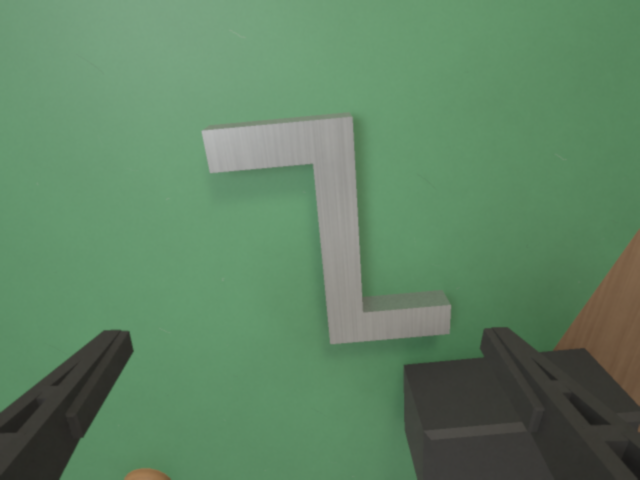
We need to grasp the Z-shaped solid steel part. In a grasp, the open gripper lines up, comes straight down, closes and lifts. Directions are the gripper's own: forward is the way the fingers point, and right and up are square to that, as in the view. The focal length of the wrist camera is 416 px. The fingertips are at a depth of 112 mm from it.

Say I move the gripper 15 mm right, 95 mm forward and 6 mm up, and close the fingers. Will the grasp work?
Yes.
